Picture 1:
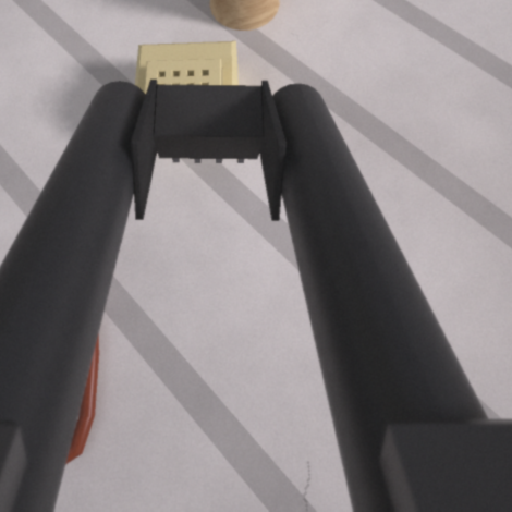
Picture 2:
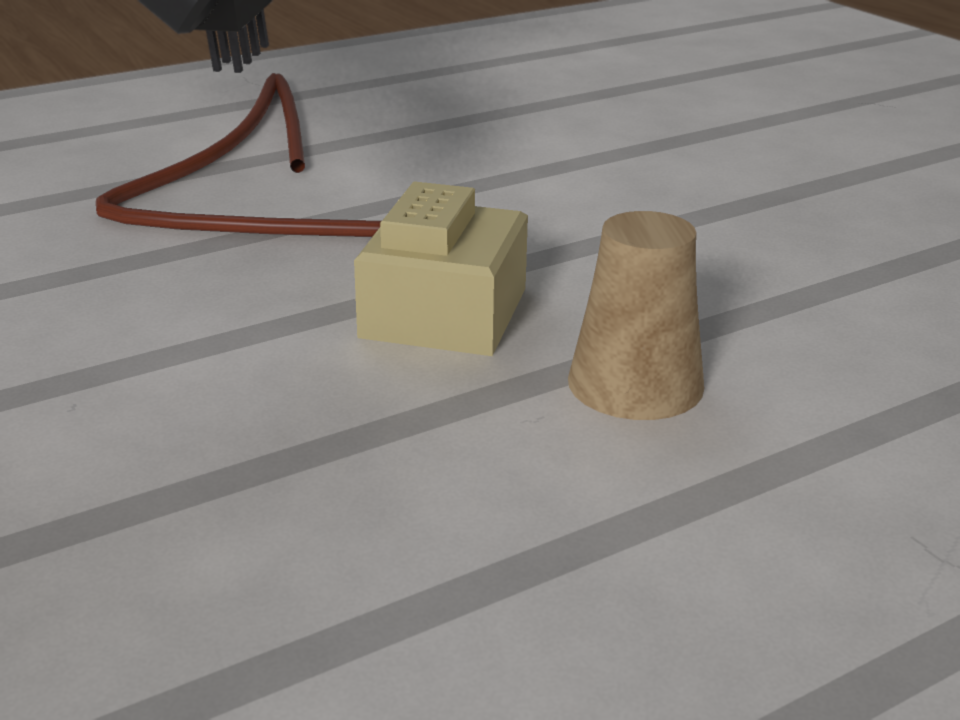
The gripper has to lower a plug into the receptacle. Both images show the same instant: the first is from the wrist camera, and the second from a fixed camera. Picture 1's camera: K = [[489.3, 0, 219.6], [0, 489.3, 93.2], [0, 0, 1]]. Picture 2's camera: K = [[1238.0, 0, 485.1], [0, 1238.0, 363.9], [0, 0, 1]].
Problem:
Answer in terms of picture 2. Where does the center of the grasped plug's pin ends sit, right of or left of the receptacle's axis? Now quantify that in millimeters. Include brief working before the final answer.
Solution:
Bottom at (241, 58), receptacle at (429, 203)
Gap along the axis ≈ 36.0 mm
Pushed straight in, it lands at (254, 205)
Its miss has a component of 174.7 px left
Scale that way ≈ 4.15 px/mm
Offset = 174.7 / 4.15 = 42.1 mm
Answer: 42.1 mm left
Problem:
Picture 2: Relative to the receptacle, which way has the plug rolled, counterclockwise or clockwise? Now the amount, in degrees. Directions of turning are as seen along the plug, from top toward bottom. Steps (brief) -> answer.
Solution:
Across its bottom, its midline runs from (228, 57) to (255, 58)
Matched to the receptacle, that would run from (228, 57) to (255, 58)
So it's rolled about 0°
Answer: 0°
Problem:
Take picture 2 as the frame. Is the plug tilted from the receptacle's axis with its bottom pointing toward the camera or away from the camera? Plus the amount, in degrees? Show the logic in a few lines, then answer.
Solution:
If it were straight, the plug would be seen about 74° from end-on
It's seen about 70° from end-on
Its top leans 74 - 70 = 4° toward the camera, so its bottom points away from the camera
Answer: 4° away
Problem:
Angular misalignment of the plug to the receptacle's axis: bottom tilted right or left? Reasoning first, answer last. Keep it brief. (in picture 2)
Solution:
Bottom at (241, 58)
10 mm back along its center line: (234, 15)
If it were straight, that would be at (237, 13)
The difference has a component of 3.2 px left
At about 4.57 px/mm, that's 3.2 / 4.57 = 0.7 mm
Its top leans asin(0.7 / 10) = 4° that way, so its bottom points right
Answer: right
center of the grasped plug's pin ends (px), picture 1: (208, 150)
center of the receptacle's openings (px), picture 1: (182, 79)
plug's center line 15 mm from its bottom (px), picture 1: (208, 127)
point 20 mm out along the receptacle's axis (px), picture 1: (174, 47)
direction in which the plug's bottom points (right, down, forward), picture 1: [-0.03, 0.43, 0.90]
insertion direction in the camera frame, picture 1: [0.07, 0.46, 0.88]
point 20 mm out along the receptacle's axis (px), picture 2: (428, 124)
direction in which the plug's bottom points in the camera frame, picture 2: [0.05, 0.82, 0.57]
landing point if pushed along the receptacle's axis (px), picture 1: (219, 192)
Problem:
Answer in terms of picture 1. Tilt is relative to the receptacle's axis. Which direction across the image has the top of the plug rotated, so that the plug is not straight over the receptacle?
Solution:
Right
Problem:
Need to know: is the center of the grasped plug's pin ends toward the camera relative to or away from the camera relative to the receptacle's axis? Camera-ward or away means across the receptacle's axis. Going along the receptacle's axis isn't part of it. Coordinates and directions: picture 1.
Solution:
toward
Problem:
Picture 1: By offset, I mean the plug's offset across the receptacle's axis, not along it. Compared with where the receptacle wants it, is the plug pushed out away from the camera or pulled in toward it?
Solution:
Pulled in
